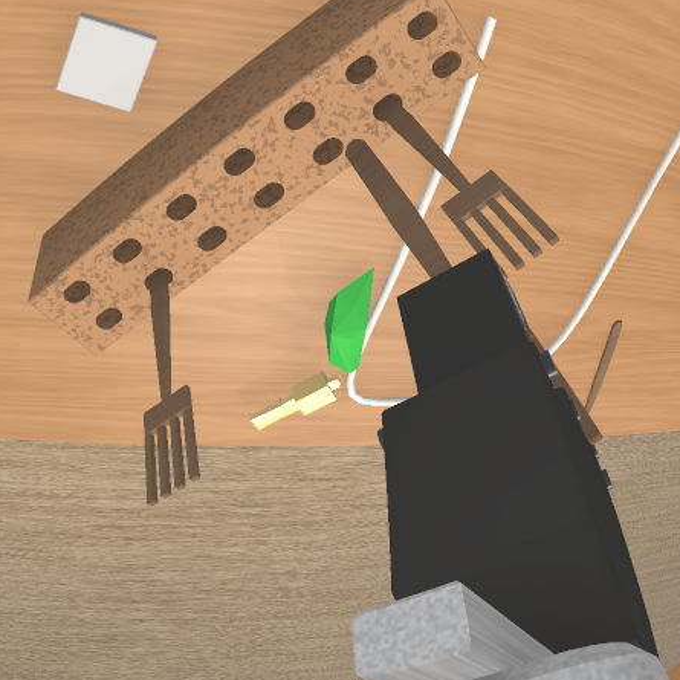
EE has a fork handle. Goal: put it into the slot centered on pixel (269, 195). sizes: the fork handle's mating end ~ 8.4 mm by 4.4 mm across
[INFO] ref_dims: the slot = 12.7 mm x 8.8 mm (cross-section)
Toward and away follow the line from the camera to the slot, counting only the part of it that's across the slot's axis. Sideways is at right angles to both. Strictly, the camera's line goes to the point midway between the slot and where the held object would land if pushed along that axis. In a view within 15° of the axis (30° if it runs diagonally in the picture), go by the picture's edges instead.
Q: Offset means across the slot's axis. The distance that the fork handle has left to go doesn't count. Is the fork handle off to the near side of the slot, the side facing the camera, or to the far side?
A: near

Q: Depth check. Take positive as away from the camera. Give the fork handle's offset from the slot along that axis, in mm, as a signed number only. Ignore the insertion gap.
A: -13.9

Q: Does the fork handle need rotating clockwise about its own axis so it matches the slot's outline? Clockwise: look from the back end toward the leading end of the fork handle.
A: yes

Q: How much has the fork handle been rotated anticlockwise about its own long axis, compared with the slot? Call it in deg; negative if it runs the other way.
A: +7

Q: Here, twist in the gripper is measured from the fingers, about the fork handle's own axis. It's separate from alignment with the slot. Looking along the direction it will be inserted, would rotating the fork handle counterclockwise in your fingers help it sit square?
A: No

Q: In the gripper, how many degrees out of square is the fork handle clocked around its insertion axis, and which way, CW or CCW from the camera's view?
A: 7° CCW

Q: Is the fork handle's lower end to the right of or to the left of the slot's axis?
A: right

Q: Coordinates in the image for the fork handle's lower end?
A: (352, 144)

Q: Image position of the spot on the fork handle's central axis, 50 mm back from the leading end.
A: (400, 212)

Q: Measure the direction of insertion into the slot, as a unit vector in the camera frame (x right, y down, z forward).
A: [-0.10, -0.59, 0.80]

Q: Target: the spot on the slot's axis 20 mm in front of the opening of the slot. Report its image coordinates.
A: (278, 219)

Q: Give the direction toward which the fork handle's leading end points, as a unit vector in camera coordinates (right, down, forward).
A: [-0.09, -0.59, 0.81]

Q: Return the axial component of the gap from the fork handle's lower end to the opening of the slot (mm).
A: 22.5 mm

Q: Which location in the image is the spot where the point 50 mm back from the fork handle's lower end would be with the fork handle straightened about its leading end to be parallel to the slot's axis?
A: (401, 212)

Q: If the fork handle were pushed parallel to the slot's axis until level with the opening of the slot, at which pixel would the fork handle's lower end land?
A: (335, 122)
